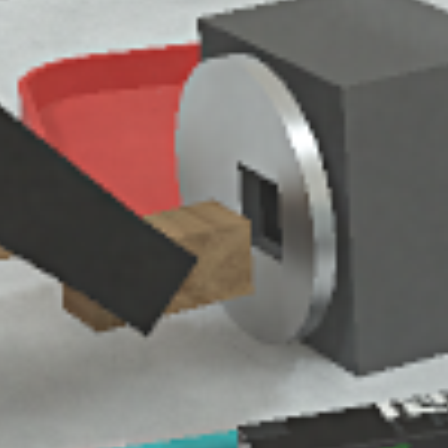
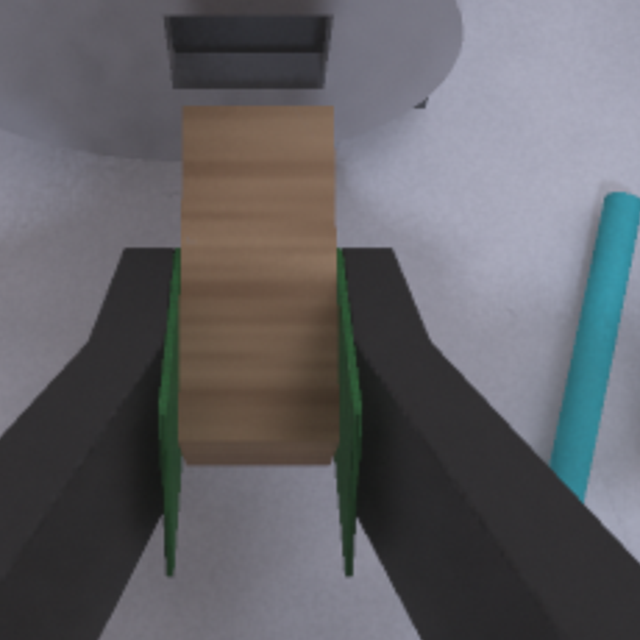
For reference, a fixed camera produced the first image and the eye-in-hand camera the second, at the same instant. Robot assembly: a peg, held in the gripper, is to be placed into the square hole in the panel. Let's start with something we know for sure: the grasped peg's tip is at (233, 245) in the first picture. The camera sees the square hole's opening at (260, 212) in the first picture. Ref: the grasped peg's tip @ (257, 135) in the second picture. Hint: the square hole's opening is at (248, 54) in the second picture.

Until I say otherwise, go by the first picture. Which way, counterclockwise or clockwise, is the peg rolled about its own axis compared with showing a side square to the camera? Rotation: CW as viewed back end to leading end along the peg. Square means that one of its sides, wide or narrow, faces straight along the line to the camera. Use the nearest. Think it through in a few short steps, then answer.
Across its leading end, its midline runs from (231, 209) to (236, 281)
Square to the camera, that would run from (224, 208) to (243, 283)
So it's rolled about 23° clockwise
Answer: clockwise
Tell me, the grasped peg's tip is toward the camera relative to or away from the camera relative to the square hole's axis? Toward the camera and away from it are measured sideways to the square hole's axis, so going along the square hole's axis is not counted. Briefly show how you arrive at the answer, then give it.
The first picture: leading end at (233, 245), square hole at (260, 212)
The second picture: leading end at (257, 135), square hole at (248, 54)
Let g be the gap along the axis, d the offset away from the first picture's camera, and s the offset downward in the first picture
s ≈ 5.7 mm
In the first picture it looks 7.4 mm out along the axis: 0.9 g + 0.43 d = 7.4
In the second picture it looks 1.1 mm across the axis (right is positive): -0.92 d + 0.38 s = 1.1
Solving: g = 7.7 mm, d = 1.2 mm
Answer: away
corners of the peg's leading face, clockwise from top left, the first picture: (213, 199), (249, 220), (254, 293), (218, 270)
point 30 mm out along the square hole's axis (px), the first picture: (139, 242)
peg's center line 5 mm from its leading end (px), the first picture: (213, 250)
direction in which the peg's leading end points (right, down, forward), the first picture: [0.89, -0.23, 0.40]
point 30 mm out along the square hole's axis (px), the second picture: (248, 302)
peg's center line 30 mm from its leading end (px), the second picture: (258, 381)
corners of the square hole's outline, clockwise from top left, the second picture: (162, 15), (333, 15), (324, 89), (173, 89)
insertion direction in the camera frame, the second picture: [0.00, -0.97, 0.25]
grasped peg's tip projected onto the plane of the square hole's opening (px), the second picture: (257, 76)
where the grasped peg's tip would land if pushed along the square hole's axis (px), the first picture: (264, 238)
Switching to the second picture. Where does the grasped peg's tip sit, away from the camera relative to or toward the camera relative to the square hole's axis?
away
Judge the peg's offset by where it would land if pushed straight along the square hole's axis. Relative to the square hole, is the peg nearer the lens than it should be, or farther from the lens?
Farther
